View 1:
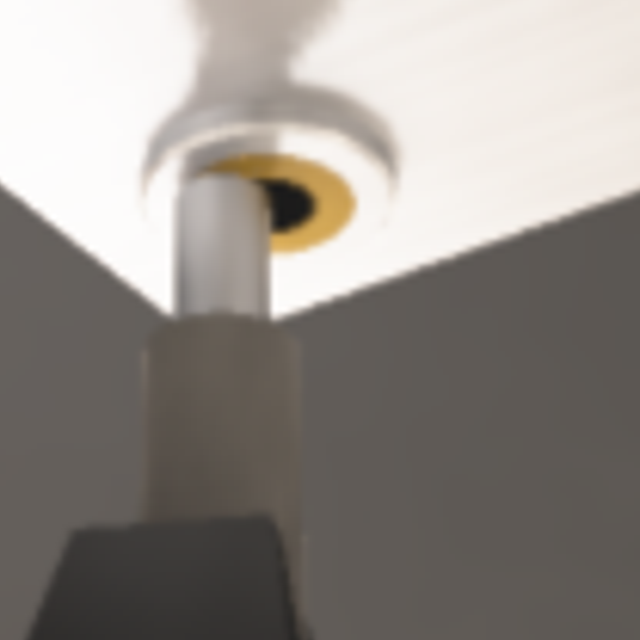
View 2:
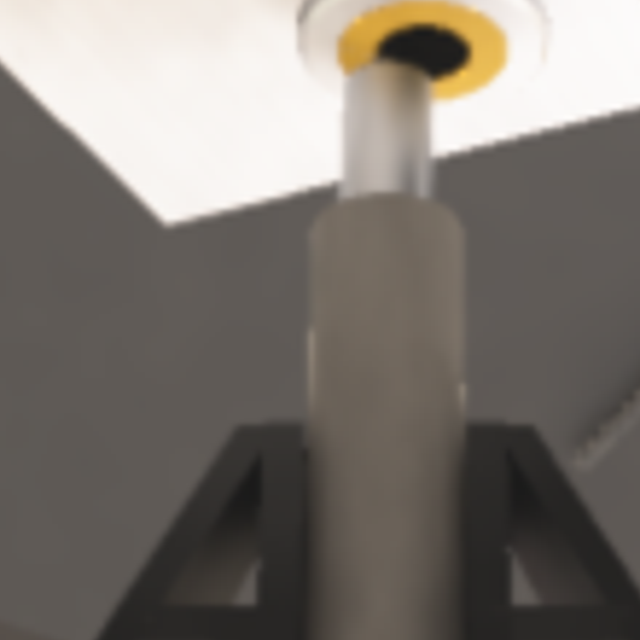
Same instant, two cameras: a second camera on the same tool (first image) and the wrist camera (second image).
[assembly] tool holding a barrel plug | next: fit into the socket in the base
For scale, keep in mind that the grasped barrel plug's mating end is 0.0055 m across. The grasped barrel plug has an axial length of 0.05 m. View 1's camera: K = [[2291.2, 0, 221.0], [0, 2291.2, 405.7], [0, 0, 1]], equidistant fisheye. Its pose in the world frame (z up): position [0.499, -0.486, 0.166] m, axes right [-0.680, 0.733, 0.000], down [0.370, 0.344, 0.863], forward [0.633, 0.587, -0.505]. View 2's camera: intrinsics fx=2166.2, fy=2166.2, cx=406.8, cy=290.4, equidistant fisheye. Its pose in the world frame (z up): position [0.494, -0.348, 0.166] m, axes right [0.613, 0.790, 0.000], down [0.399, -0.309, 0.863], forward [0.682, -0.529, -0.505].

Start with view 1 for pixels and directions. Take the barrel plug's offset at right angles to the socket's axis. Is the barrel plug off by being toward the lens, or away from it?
Toward the lens, 1.7 mm.
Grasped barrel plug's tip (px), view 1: (221, 191)
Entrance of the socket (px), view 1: (267, 206)
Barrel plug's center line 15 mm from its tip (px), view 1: (221, 417)
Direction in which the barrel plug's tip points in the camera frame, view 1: [0.00, -0.86, 0.51]
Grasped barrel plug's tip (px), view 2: (388, 78)
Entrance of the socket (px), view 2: (423, 52)
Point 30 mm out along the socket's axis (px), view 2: (425, 514)
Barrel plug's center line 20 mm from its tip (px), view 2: (386, 370)
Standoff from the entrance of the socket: 0.2 mm
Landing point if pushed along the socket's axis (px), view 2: (388, 76)
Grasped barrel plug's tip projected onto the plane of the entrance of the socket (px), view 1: (221, 189)

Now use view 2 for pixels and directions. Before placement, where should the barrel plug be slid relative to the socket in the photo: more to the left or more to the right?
It should be slid more to the right.

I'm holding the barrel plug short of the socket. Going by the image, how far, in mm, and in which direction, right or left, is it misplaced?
2.1 mm, left
